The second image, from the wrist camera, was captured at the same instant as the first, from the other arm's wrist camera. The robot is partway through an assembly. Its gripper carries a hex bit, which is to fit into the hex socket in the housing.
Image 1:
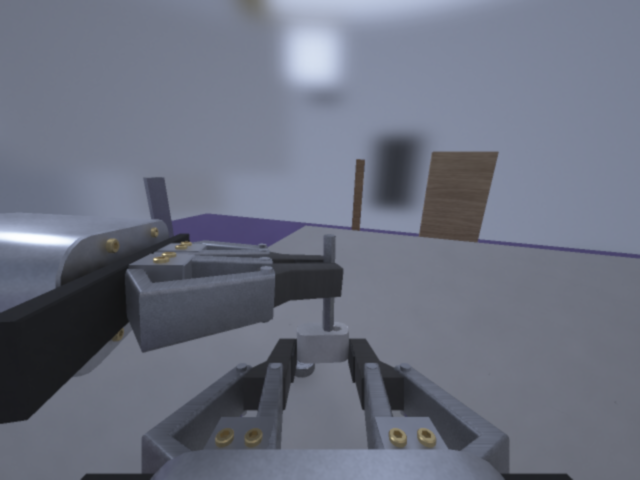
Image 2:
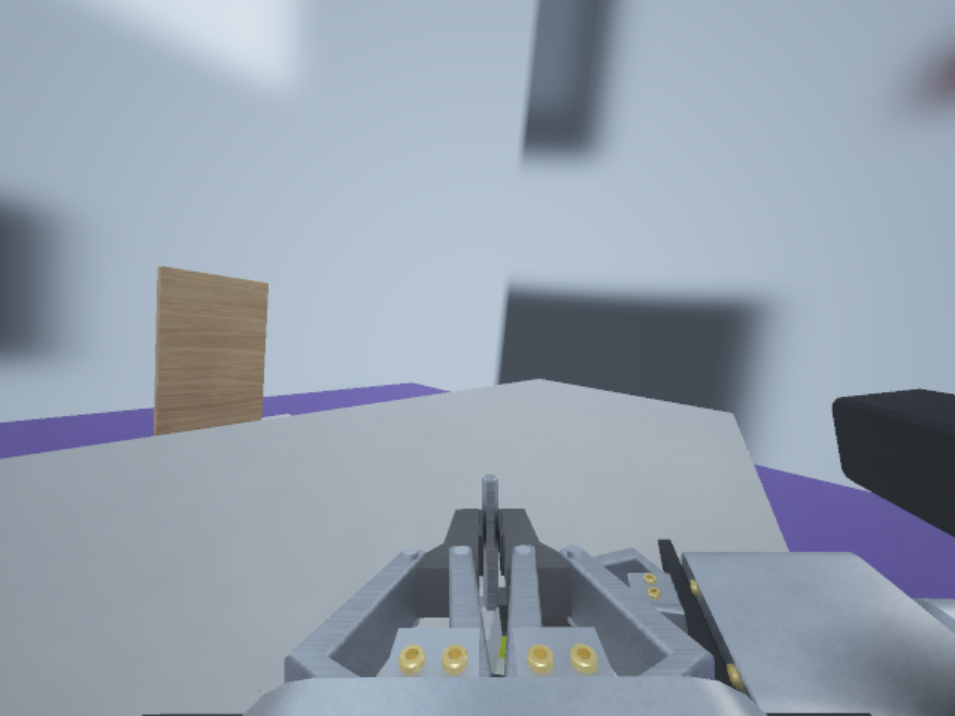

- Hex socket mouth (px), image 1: (335, 328)
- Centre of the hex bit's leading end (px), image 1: (328, 329)
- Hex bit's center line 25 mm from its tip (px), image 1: (328, 286)
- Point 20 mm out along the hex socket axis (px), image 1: (335, 294)
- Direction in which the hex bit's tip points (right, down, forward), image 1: [-0.01, 0.98, 0.18]
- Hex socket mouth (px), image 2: (478, 601)
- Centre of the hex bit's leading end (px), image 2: (490, 605)
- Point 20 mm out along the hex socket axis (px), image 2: (472, 555)
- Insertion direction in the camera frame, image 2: [0.13, 0.99, 0.03]
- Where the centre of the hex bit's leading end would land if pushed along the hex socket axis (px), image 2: (491, 612)
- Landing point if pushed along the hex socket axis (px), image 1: (328, 333)
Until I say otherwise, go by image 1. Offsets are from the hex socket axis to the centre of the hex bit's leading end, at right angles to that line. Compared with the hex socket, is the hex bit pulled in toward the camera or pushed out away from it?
Pulled in
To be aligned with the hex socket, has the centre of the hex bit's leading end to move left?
No
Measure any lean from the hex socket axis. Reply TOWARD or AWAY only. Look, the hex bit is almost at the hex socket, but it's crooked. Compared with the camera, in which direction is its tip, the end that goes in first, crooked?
AWAY
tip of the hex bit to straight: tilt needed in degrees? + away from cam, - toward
-7°
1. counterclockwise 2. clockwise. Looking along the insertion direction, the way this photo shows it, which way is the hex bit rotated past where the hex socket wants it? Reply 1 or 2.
1
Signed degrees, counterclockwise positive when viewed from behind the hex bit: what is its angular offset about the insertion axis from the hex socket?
+12
